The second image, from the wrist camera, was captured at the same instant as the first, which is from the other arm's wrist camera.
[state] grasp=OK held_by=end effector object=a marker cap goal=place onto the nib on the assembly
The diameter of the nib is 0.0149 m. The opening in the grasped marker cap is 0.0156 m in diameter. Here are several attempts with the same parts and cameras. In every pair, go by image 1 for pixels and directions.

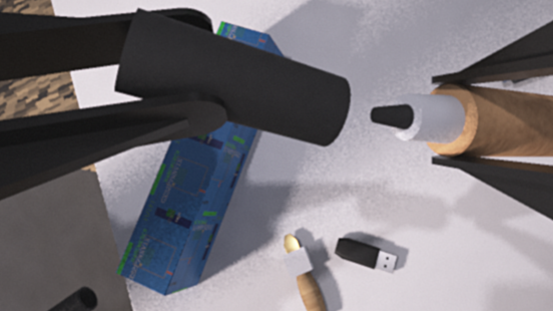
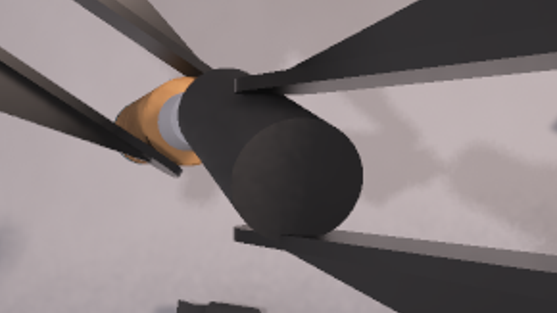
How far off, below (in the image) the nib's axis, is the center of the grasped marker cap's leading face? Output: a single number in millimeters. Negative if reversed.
0.0

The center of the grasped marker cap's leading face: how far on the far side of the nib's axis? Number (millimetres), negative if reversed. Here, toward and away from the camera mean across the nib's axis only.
+0.2

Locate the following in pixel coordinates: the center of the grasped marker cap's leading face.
(333,112)

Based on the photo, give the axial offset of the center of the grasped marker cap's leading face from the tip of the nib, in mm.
13.4

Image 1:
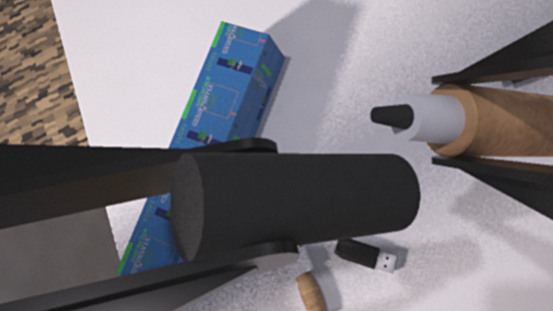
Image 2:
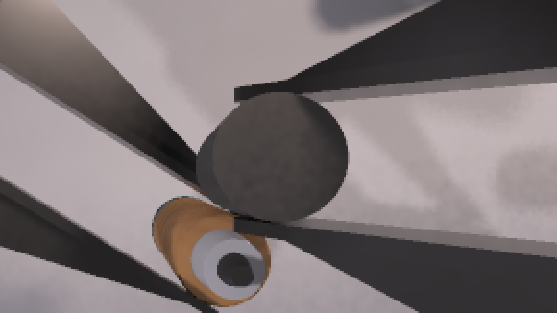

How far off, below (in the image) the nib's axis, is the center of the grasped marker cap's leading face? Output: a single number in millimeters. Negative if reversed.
+19.7

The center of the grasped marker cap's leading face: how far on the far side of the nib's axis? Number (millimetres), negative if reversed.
-11.4

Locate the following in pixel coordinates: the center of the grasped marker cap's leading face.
(392,192)

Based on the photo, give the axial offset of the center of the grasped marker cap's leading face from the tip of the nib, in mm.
3.6

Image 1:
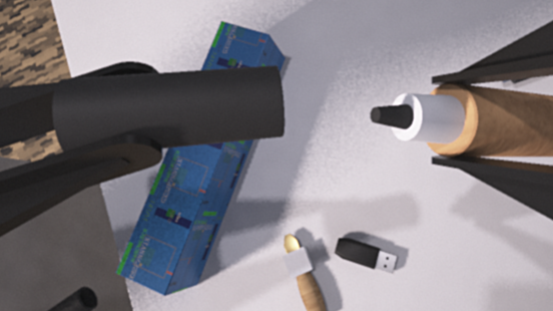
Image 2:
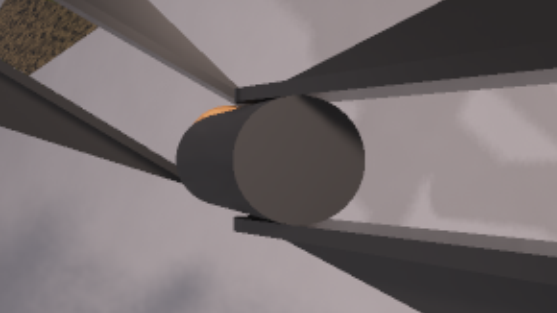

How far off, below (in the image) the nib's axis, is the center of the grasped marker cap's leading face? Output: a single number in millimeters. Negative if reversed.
-1.8

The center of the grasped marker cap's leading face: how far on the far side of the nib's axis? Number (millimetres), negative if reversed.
+8.2

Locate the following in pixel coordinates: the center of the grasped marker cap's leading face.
(279,101)

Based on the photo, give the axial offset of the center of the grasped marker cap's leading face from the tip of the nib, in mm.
24.9

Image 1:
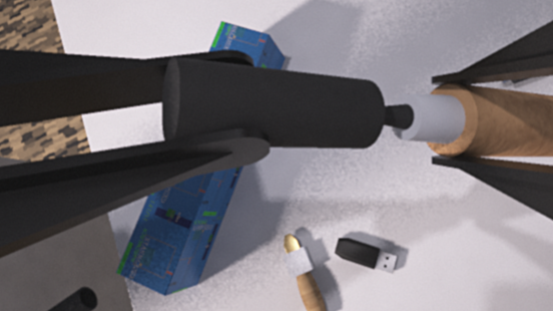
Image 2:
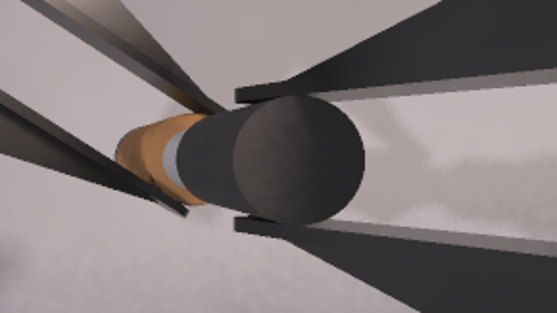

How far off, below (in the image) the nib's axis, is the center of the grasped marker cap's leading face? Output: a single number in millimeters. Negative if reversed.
0.0

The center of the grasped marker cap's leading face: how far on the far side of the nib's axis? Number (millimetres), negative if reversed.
0.0

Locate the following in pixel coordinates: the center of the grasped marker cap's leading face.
(363,114)

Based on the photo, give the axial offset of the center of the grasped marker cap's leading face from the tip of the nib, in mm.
3.7

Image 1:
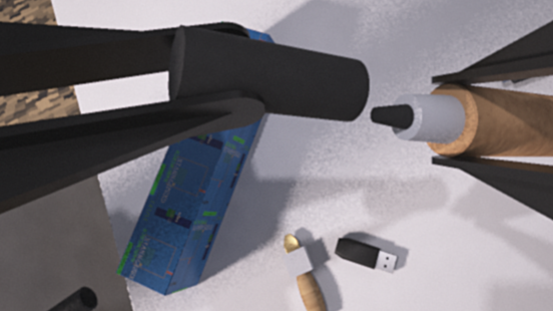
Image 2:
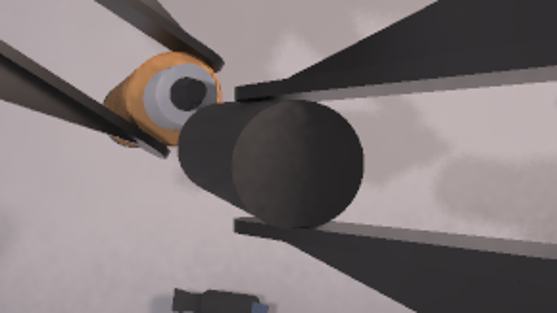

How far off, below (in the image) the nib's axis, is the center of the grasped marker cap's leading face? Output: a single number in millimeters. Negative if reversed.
-6.3

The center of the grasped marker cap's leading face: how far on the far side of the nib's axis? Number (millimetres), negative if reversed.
+11.3

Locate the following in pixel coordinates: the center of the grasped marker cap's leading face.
(351,90)

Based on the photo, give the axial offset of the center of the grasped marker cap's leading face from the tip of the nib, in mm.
0.6

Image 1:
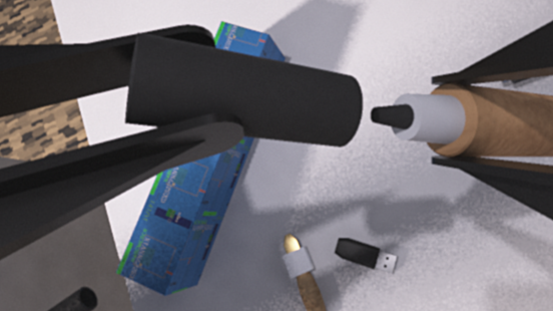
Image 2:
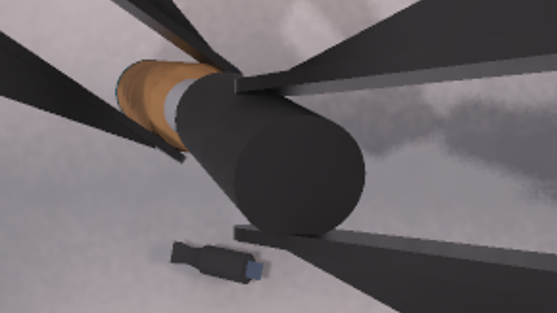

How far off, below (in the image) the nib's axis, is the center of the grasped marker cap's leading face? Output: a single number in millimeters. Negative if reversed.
-0.5

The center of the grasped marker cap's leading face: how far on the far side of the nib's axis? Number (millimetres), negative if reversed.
-1.8

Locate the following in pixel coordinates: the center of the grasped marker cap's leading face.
(343,111)

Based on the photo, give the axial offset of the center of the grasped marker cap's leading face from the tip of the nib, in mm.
11.5
